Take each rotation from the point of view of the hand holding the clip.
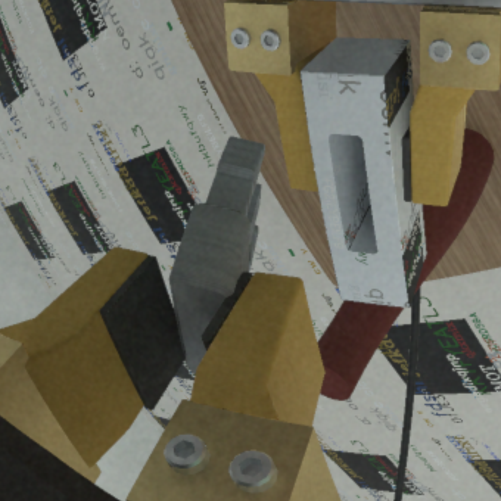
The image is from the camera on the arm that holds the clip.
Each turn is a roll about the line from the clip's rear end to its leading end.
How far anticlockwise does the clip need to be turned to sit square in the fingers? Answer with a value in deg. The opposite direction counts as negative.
19

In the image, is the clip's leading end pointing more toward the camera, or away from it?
away
